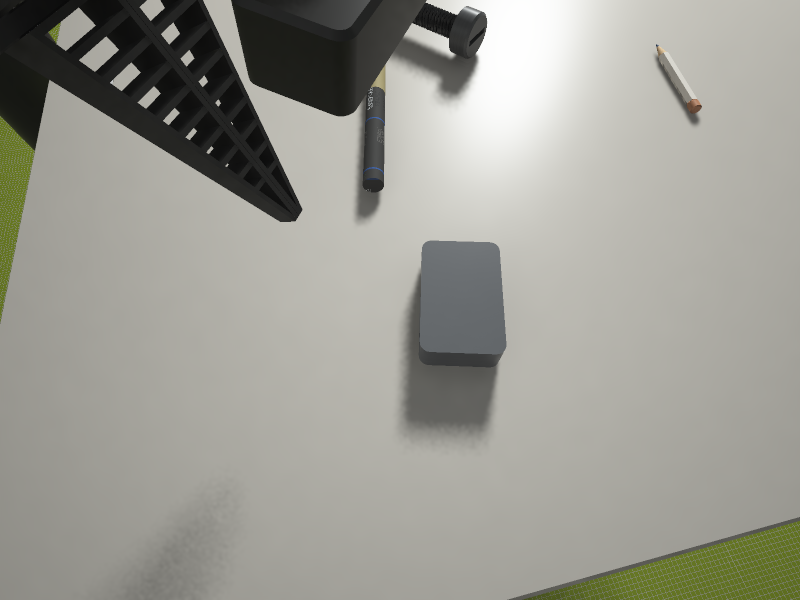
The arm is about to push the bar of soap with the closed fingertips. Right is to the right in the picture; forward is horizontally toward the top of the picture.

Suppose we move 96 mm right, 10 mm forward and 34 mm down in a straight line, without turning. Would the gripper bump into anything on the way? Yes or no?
No
